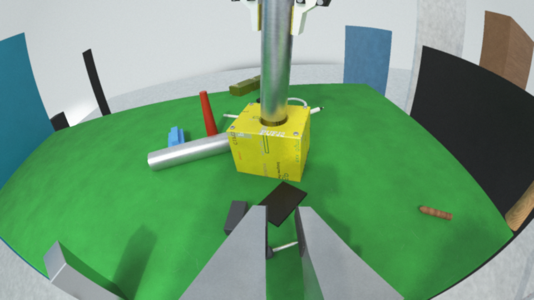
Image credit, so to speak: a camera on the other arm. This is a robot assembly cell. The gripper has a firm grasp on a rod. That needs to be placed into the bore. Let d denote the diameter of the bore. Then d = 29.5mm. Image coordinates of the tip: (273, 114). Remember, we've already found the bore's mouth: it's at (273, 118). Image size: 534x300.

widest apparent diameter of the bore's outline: 27 px
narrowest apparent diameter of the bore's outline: 14 px
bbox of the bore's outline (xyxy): [260, 112, 287, 125]
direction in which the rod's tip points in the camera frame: [-0.03, 0.70, 0.71]
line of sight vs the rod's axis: 56 deg
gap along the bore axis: 5.2 mm
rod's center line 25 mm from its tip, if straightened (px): (271, 93)
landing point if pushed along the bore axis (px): (273, 118)
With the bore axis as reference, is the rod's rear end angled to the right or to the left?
right
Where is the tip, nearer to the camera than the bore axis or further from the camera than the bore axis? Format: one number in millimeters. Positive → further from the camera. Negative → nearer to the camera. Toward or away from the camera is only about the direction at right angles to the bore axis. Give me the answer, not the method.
+0.6
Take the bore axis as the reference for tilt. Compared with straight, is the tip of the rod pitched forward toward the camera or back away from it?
The tip is pitched back away from the camera.
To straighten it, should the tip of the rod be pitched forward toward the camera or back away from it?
The tip should be pitched forward toward the camera.
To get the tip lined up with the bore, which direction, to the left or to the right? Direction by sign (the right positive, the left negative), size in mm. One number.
-0.1
